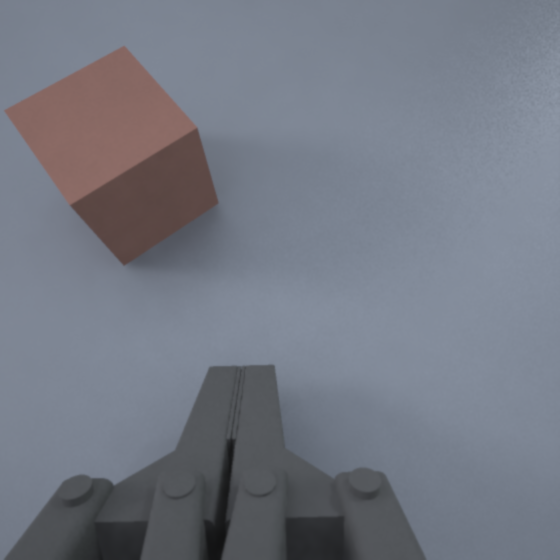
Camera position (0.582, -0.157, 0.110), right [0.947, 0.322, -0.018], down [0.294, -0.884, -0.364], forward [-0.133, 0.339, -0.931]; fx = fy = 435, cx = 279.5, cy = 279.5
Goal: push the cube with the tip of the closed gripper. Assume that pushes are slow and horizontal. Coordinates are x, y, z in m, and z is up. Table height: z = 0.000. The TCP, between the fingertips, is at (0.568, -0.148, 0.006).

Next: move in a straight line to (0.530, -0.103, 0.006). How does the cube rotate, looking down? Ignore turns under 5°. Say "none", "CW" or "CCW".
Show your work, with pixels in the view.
The push goes from (243, 393) to (173, 190).
In the view, it goes mostly up.
The center of mass is at (124, 162). Projected to the push's height, it's at (136, 184).
The push's line passes right of the center of mass.
Pushing up, right of the center of mass, turns it counterclockwise.
Answer: CCW
